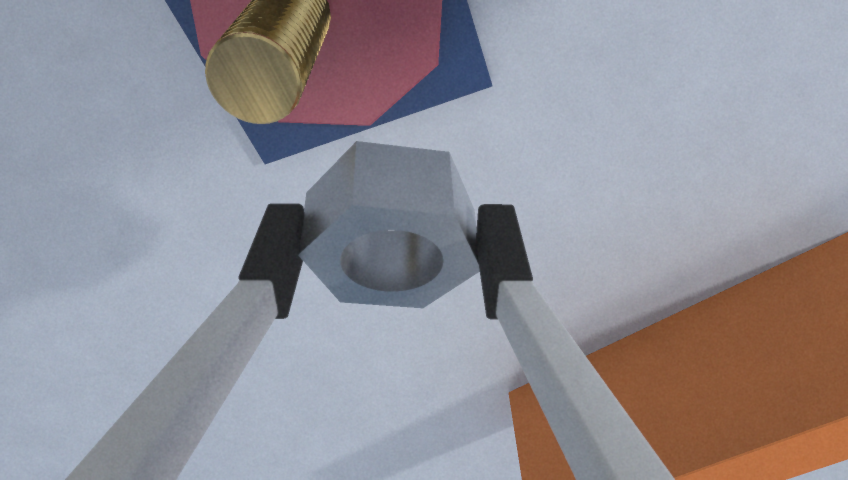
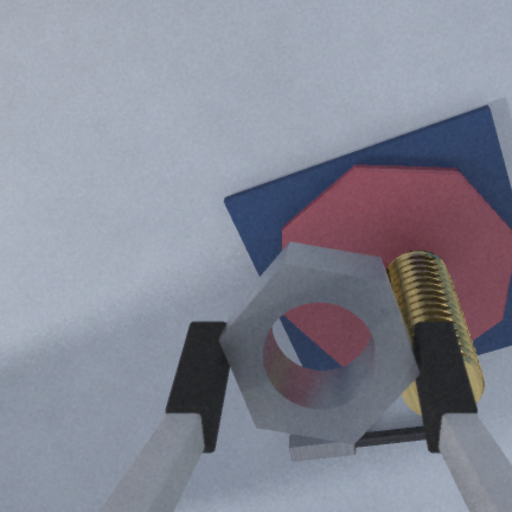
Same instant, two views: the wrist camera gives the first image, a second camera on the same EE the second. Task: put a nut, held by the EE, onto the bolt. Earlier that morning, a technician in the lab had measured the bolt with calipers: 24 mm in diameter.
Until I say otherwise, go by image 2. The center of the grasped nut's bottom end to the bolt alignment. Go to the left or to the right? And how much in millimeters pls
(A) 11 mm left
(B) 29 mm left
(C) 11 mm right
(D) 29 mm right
D

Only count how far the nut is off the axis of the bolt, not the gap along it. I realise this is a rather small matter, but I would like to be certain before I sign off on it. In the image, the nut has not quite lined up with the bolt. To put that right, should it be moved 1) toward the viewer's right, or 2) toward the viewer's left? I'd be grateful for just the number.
1

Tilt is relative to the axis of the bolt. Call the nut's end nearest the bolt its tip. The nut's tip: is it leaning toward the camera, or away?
away

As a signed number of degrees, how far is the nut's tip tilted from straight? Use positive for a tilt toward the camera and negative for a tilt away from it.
-14°

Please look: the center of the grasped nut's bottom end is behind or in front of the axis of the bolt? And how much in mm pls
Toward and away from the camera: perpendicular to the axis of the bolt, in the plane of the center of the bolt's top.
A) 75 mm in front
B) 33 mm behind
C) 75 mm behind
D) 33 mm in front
D

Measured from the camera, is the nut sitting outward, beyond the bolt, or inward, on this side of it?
Inward
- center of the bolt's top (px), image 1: (252, 81)
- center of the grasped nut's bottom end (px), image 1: (392, 200)
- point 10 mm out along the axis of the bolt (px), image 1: (242, 98)
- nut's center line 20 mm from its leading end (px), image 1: (392, 261)
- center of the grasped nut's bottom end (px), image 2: (321, 323)
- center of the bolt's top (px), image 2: (443, 389)
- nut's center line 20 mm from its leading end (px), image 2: (319, 356)
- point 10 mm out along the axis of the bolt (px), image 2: (449, 414)
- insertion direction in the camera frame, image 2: [0.00, -0.45, 0.89]
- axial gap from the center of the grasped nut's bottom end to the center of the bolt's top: 9 mm
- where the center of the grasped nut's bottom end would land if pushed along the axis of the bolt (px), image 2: (321, 303)
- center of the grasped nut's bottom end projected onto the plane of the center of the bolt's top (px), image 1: (393, 181)

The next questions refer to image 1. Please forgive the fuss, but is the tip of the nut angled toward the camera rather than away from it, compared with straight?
Yes

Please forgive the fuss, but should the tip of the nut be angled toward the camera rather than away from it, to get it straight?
No
